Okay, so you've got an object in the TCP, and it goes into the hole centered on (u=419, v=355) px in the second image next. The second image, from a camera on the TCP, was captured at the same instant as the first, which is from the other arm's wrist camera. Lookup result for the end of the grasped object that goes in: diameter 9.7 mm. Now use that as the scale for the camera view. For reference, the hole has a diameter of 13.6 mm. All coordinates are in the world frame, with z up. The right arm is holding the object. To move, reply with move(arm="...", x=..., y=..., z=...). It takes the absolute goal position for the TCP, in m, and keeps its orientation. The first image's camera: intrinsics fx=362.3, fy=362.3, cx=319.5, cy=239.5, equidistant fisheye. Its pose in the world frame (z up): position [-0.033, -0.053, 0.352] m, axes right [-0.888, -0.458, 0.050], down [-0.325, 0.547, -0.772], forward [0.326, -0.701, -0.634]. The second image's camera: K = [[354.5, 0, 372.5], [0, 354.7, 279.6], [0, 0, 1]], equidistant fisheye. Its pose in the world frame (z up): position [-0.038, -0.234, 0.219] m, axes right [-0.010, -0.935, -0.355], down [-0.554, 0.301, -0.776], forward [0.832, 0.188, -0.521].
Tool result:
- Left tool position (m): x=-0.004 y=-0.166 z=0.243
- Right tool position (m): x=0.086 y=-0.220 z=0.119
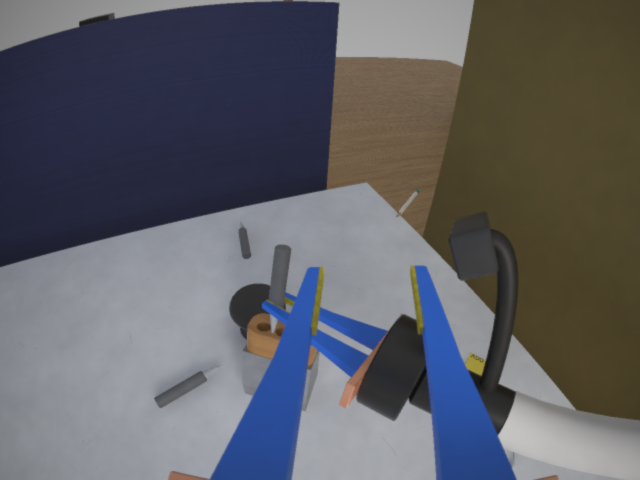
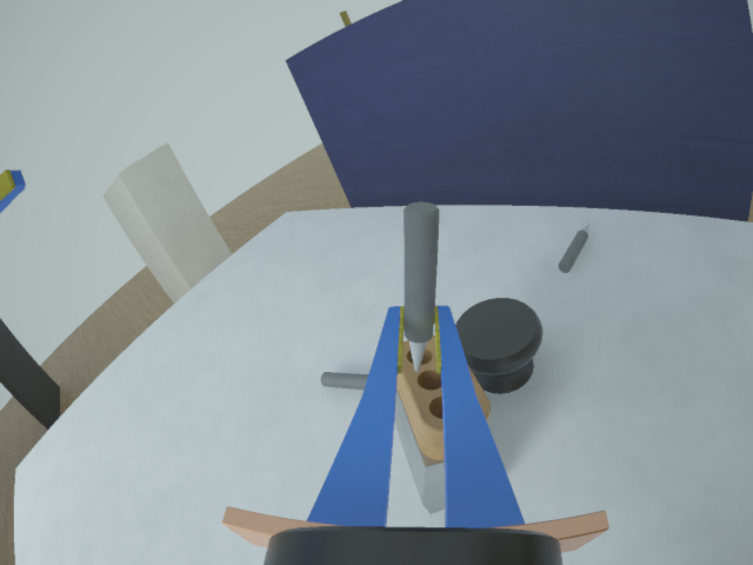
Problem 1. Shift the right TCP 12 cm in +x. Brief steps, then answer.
Now at x=0.086 y=-0.220 z=0.119
Move by x=0.120 y=0.000 z=0.000
x: 0.086 + 0.120 = 0.206
y: -0.220 + 0.000 = -0.220
z: 0.119 + 0.000 = 0.119
Final answer: move(arm="right", x=0.206, y=-0.220, z=0.119)
